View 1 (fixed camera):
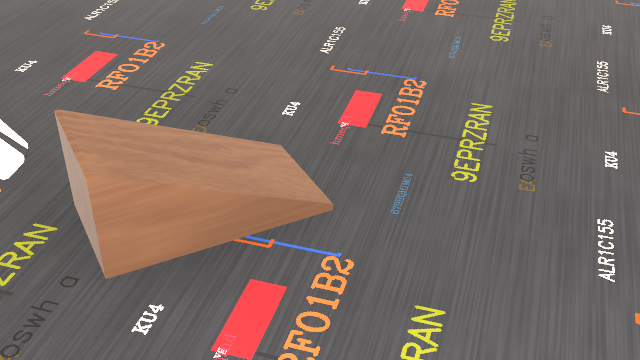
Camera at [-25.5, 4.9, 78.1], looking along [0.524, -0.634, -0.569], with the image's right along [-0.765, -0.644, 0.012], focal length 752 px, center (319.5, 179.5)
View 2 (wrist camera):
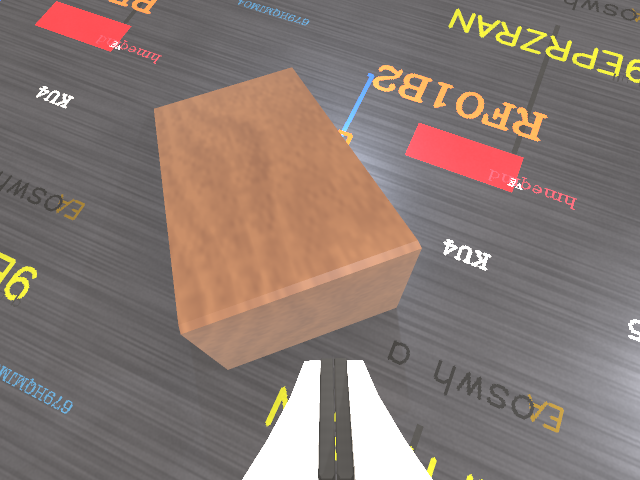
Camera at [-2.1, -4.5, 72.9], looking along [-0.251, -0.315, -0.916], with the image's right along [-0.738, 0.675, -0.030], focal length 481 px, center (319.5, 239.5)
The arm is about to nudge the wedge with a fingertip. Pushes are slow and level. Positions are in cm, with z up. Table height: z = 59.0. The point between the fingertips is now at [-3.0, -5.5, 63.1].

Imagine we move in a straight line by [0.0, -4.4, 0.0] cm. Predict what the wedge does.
It slides, and turns clockwise by about 25° (seen from above).

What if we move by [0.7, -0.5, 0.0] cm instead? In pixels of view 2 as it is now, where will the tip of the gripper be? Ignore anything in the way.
[292, 386]
